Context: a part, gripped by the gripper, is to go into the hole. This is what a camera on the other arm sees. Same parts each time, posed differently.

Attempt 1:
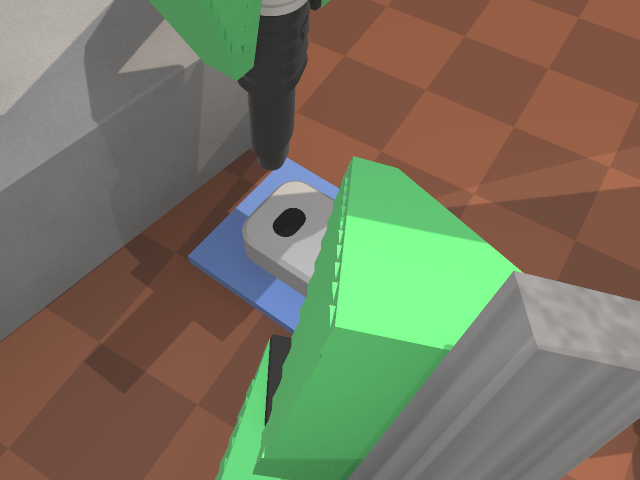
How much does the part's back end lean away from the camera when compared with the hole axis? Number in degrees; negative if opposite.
-3.6
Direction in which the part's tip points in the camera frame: [-0.06, 0.49, 0.87]

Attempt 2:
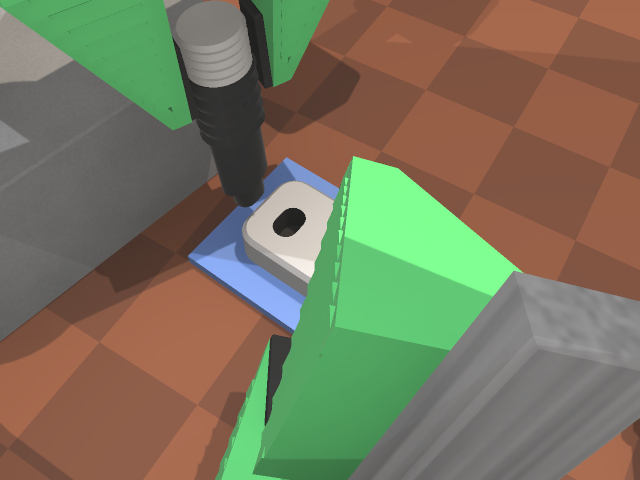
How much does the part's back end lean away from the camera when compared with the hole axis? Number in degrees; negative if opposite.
-0.8
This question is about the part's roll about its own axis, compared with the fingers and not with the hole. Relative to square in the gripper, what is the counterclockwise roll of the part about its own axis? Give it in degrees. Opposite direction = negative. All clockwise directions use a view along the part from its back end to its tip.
23.4
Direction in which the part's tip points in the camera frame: [0.04, 0.52, 0.85]

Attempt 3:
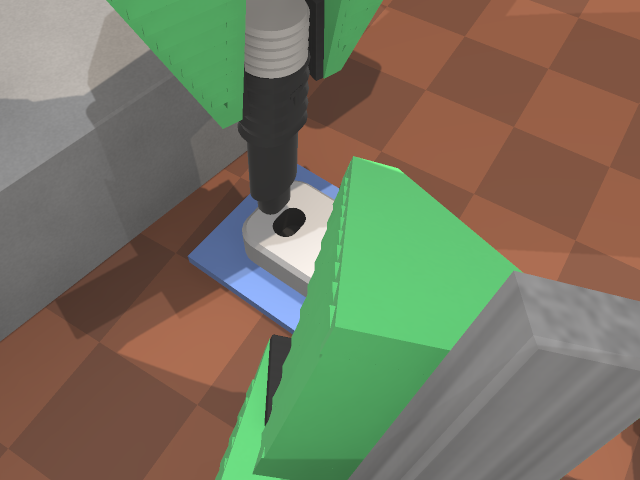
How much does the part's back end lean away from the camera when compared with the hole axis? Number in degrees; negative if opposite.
1.2
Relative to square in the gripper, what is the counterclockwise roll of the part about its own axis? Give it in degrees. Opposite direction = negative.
18.6
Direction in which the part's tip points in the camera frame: [-0.05, 0.56, 0.83]

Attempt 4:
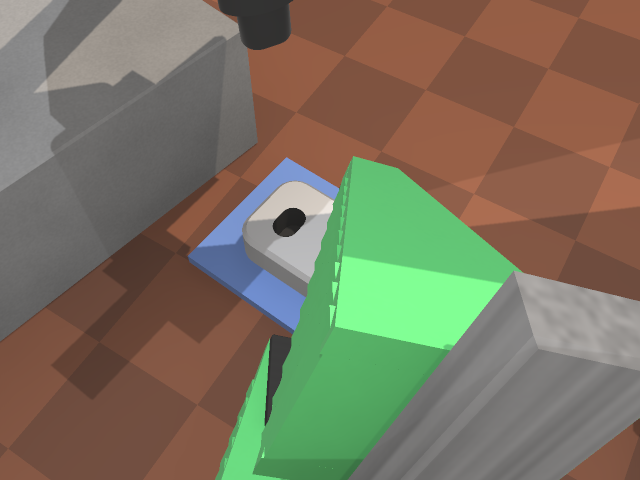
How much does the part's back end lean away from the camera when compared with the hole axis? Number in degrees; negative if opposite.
-1.4
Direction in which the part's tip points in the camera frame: [0.03, 0.51, 0.86]

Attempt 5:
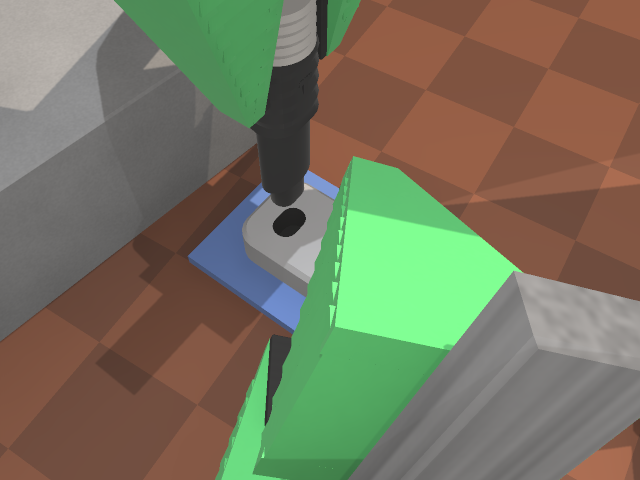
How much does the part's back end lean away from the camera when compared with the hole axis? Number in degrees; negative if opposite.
0.0
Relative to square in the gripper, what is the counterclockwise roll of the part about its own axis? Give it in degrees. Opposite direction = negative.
0.0
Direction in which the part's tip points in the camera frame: [-0.01, 0.54, 0.84]

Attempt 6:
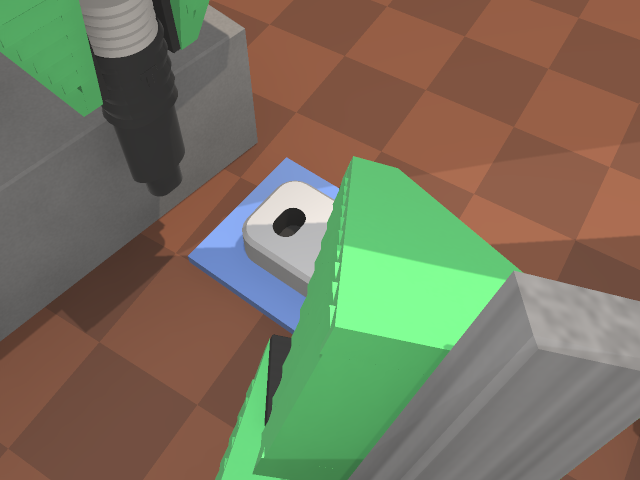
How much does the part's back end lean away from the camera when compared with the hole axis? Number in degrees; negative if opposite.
-1.3
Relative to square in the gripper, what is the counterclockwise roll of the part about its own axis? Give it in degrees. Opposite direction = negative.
0.0
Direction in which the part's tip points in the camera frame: [-0.03, 0.52, 0.85]
